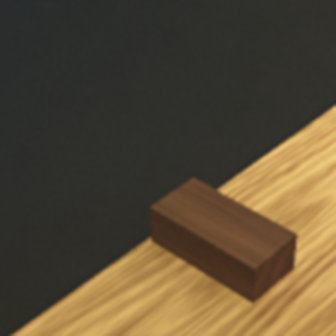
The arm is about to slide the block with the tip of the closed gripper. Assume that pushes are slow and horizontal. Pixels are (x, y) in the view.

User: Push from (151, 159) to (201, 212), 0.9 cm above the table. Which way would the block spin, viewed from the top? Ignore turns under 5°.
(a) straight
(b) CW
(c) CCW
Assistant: a
